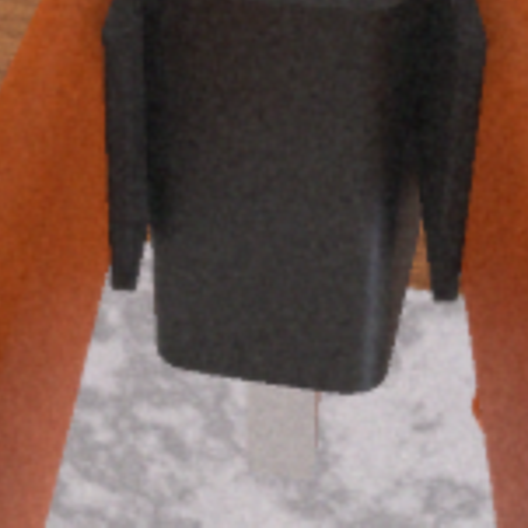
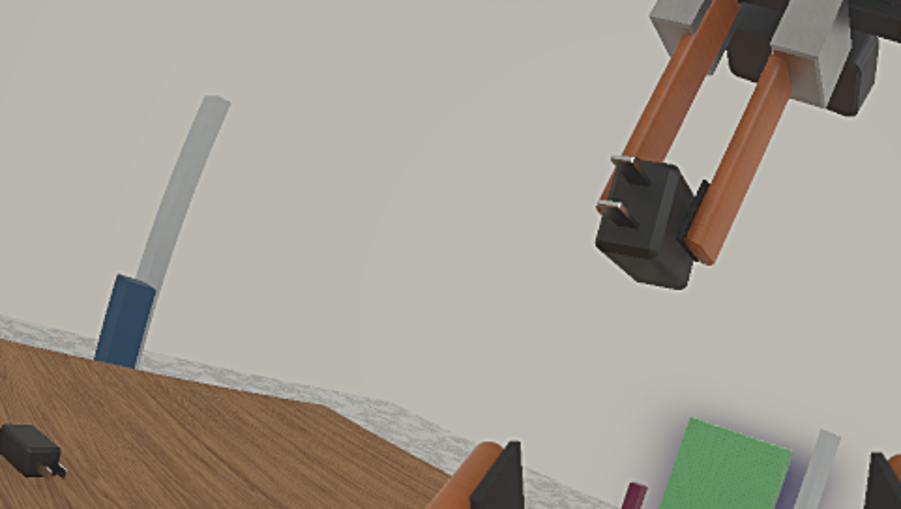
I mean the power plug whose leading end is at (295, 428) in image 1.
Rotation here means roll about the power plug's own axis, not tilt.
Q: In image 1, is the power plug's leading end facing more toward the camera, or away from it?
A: Away

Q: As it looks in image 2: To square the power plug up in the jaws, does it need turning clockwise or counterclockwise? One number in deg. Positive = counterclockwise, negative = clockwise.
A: -10.8

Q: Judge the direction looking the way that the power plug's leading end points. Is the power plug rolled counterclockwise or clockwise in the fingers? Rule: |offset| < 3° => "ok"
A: Clockwise
